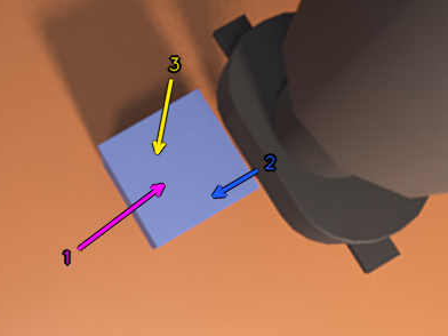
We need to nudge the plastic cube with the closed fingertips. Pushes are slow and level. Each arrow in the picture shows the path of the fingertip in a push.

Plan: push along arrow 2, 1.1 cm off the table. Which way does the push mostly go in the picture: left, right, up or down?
left

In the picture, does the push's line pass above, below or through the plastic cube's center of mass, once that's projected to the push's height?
Below it

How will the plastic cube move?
It slides, and turns clockwise by about 15° (seen from above).
